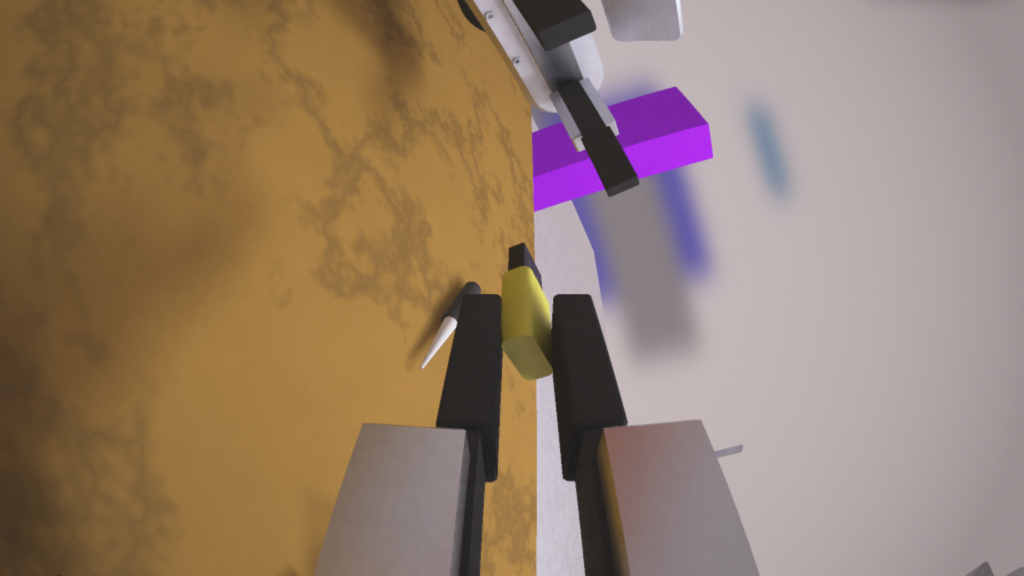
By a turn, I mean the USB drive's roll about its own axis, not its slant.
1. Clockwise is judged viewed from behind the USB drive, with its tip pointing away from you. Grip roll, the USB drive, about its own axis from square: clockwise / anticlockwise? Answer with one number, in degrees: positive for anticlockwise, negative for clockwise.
24

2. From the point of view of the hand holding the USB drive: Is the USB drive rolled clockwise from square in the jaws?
No

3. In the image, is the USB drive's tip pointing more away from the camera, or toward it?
Away
